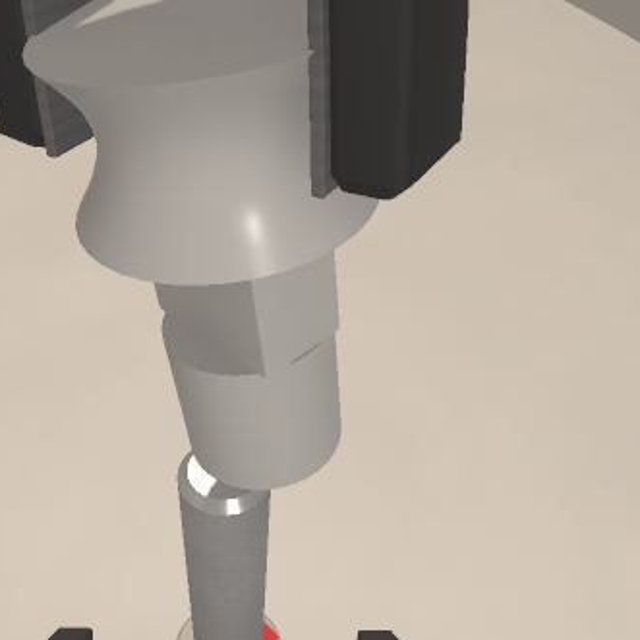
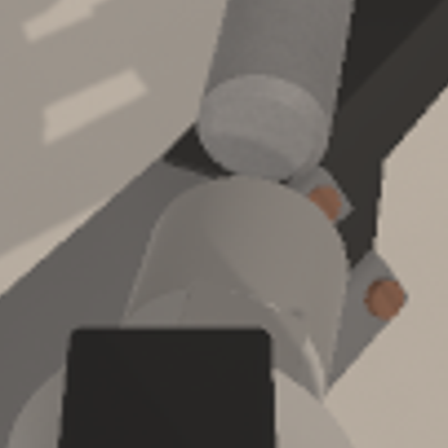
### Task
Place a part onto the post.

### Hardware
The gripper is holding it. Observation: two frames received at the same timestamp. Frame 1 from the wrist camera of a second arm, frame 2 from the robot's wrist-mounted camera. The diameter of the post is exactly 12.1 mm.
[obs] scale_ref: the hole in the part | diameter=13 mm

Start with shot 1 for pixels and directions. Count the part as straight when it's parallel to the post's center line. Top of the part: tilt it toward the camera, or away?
Toward

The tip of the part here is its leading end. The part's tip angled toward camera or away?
toward

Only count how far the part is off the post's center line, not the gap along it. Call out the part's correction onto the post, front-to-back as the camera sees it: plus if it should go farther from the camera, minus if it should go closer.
+2.4 mm

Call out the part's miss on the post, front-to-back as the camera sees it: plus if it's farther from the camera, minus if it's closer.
-2.4 mm

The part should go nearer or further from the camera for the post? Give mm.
Further, 2.4 mm.

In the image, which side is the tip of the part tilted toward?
Right

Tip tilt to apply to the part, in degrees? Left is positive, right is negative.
+7°

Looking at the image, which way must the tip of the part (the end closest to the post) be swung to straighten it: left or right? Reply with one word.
left

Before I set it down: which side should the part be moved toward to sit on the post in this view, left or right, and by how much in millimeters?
Left, 5.0 millimeters

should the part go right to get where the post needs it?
no

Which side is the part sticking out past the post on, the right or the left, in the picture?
right
